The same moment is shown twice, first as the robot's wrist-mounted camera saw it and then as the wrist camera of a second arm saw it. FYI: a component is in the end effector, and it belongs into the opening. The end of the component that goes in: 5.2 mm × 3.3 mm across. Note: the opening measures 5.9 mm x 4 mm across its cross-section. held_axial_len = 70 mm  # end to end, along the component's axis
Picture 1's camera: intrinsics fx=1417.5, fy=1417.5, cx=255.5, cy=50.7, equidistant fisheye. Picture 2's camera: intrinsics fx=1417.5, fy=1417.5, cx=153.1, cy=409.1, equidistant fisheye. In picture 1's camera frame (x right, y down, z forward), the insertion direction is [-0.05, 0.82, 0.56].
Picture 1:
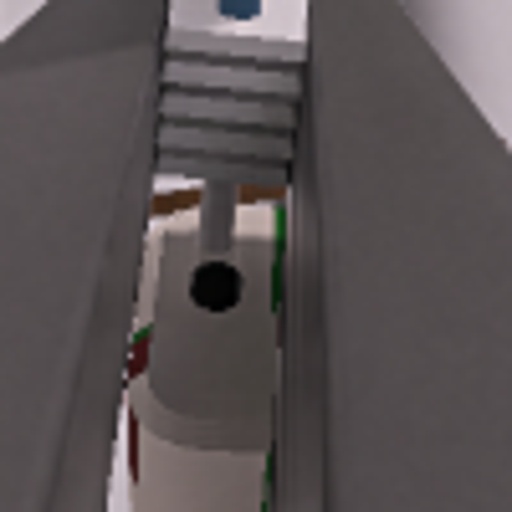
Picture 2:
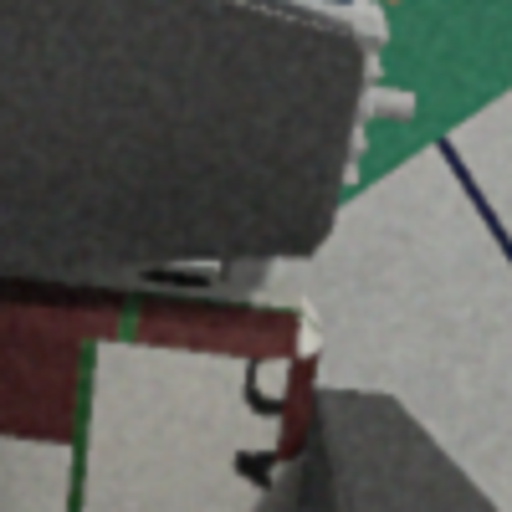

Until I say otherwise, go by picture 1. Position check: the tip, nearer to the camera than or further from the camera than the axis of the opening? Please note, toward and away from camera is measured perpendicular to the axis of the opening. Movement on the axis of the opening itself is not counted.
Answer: Further
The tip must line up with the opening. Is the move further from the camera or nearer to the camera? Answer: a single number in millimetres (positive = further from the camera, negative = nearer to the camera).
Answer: -6.3
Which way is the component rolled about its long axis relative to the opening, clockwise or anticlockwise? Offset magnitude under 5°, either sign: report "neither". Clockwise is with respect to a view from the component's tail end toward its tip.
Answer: neither
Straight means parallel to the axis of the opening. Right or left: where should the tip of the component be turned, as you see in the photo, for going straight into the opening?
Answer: right
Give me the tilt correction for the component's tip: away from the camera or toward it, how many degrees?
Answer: Away from the camera, 3°
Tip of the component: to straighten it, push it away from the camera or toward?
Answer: Away
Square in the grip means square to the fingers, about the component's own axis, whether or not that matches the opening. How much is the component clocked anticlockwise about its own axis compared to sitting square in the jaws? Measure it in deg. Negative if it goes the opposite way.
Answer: 0
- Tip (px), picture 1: (215, 237)
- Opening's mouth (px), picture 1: (216, 286)
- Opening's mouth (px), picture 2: (174, 278)
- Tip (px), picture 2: (245, 282)
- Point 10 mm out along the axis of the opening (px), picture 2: (187, 167)
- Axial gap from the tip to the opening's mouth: 0.3 mm
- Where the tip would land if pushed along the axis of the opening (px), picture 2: (245, 285)
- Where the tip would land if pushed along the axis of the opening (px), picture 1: (215, 239)
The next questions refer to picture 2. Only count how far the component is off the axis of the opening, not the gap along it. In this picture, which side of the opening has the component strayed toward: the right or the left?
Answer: It has strayed toward the right.
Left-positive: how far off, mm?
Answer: -6.3 mm
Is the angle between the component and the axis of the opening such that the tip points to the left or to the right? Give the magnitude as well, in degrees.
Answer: 3° left
